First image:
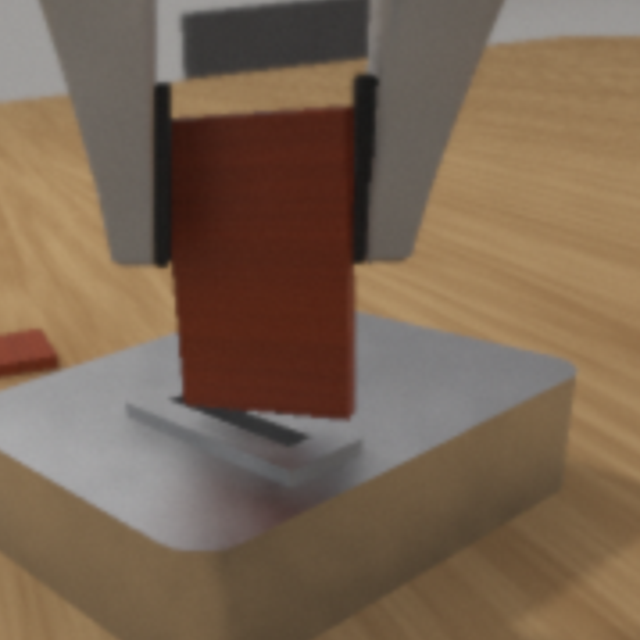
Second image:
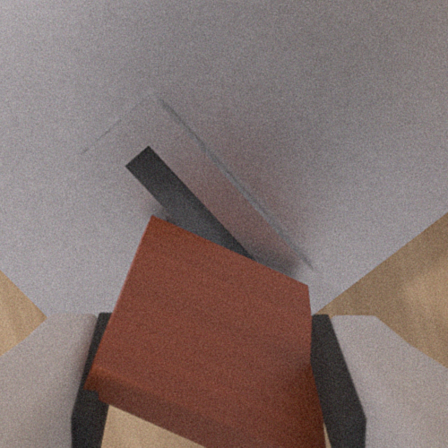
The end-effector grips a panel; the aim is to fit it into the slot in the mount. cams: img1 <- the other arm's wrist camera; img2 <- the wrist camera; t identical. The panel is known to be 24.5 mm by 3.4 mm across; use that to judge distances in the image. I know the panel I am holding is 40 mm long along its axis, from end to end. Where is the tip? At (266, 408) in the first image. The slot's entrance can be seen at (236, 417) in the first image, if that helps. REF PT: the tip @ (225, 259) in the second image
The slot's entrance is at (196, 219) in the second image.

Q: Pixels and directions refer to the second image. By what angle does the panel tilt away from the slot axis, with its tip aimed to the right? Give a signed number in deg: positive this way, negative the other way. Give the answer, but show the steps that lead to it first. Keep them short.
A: Tip at (225, 259)
30 mm back along its center line: (211, 372)
If it were straight, that would be at (220, 372)
The difference has a component of 8.7 px to the left
At about 9.28 px/mm, that's 8.7 / 9.28 = 0.9 mm
Its back end leans asin(0.9 / 30) = 2° that way, so its tip points to the right
Answer: 2
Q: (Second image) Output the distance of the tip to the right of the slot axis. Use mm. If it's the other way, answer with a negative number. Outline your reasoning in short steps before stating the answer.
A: Tip at (225, 259), slot at (196, 219)
Gap along the axis ≈ 3.2 mm
Pushed straight in, it lands at (225, 250)
Its miss has a component of 31.7 px to the right
Scale that way ≈ 6.84 px/mm
Offset = 31.7 / 6.84 = 4.6 mm
Answer: 4.6
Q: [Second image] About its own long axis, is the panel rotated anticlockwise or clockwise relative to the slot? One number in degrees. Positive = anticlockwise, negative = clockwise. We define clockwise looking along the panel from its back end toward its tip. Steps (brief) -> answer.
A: Across its tip, its midline runs from (147, 224) to (302, 294)
Matched to the slot, that would run from (167, 197) to (281, 319)
So it's rolled about 24° anticlockwise
Answer: 24
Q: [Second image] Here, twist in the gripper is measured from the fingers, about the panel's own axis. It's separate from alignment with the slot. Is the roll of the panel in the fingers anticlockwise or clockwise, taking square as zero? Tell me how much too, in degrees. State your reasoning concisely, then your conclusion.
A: Across its tip, its midline runs from (147, 224) to (302, 294)
Square in the fingers, that would run from (140, 256) to (311, 263)
So it's rolled about 24° clockwise
Answer: 24° clockwise
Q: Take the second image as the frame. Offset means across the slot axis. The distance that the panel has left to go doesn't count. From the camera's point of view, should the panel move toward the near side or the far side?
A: Toward the near side.
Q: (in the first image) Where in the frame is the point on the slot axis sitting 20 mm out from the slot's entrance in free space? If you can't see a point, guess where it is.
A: (232, 287)
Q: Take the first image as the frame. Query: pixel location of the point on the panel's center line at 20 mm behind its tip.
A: (259, 272)
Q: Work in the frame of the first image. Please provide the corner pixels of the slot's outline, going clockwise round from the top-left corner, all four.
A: (168, 399), (190, 391), (312, 436), (289, 447)
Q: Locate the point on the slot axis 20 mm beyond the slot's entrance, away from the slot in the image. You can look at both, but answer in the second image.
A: (188, 278)
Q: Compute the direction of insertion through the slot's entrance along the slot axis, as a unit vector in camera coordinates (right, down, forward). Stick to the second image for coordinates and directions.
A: [0.05, -0.25, 0.97]
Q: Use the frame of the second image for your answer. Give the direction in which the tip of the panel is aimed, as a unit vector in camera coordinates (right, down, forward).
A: [0.08, -0.25, 0.97]
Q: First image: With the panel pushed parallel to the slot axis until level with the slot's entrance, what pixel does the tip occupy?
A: (267, 428)
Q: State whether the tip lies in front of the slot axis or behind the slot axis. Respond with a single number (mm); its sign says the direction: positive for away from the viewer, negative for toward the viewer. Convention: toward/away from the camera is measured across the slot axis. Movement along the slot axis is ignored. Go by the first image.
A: -4.5
